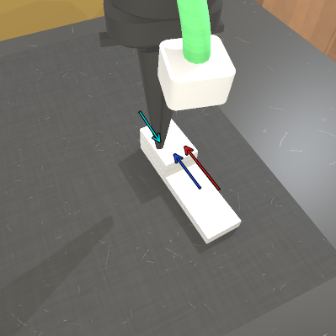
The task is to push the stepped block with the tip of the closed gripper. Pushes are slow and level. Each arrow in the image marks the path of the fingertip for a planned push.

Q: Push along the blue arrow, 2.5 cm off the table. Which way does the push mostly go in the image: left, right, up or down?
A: up

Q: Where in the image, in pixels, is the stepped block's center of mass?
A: [177, 165]

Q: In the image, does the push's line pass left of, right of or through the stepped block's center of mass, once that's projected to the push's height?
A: Through it

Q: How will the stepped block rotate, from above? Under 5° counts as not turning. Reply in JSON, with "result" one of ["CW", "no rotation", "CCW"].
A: {"result": "no rotation"}
